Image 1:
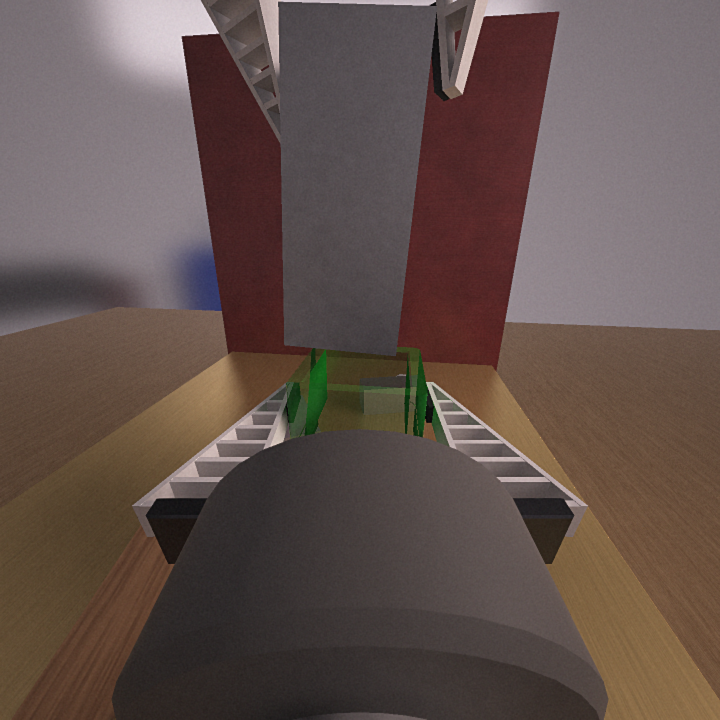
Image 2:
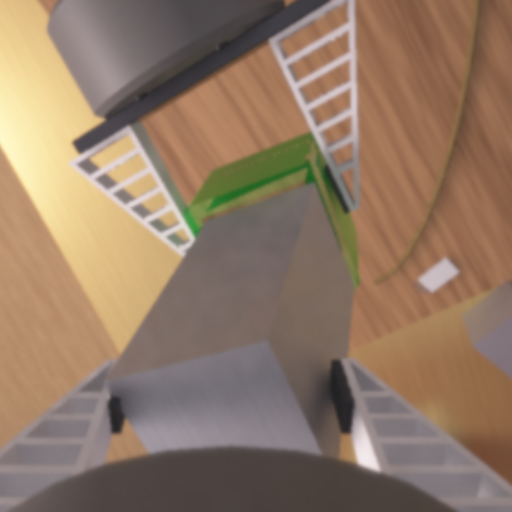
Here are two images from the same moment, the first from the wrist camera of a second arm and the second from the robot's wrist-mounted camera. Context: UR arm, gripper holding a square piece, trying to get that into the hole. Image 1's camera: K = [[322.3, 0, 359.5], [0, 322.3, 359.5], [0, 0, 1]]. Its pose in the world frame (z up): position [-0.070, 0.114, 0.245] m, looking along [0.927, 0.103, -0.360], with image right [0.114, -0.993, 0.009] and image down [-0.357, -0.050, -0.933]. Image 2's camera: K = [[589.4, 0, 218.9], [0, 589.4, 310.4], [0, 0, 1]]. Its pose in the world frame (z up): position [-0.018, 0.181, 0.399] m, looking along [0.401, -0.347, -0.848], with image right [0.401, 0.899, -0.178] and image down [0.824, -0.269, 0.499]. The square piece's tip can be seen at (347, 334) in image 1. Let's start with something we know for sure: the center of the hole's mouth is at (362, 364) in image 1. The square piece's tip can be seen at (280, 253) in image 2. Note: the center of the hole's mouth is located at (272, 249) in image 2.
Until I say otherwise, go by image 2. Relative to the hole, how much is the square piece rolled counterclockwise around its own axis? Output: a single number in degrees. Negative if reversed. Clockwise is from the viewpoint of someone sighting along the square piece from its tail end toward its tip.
1
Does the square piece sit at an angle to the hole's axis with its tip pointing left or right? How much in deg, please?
right, 3 degrees
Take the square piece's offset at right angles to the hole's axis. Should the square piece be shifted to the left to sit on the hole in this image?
Yes
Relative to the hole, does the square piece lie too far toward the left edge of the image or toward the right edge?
It lies too far toward the right edge.
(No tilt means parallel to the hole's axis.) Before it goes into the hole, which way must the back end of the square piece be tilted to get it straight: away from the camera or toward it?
The back end must be tilted 2° toward the camera.
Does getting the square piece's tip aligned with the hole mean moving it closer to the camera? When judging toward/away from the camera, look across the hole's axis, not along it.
no
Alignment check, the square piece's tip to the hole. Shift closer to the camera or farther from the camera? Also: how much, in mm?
farther, 6 mm
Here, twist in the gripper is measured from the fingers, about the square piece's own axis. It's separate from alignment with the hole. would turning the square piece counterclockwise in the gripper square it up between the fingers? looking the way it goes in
no
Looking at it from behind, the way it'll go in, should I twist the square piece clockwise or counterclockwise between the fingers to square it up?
clockwise
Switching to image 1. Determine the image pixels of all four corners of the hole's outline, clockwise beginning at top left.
(326, 347), (407, 351), (410, 387), (303, 381)
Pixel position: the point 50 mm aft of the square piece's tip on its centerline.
(354, 202)
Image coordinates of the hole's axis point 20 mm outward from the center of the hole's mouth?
(362, 320)
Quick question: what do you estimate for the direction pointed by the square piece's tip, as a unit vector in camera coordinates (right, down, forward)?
[-0.07, 0.93, 0.37]
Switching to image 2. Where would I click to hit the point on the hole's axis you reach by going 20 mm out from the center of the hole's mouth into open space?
(266, 272)
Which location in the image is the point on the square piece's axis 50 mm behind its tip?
(255, 328)
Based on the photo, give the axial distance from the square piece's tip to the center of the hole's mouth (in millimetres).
14 mm
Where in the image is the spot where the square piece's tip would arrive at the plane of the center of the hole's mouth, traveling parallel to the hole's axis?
(284, 237)
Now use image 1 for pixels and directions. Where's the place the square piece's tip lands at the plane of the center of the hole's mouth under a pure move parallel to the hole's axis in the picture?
(347, 366)
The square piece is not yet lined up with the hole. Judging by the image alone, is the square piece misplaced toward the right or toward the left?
Toward the left
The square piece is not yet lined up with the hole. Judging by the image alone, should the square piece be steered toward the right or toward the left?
Toward the right
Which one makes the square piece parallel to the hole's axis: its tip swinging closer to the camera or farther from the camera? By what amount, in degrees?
0 degrees
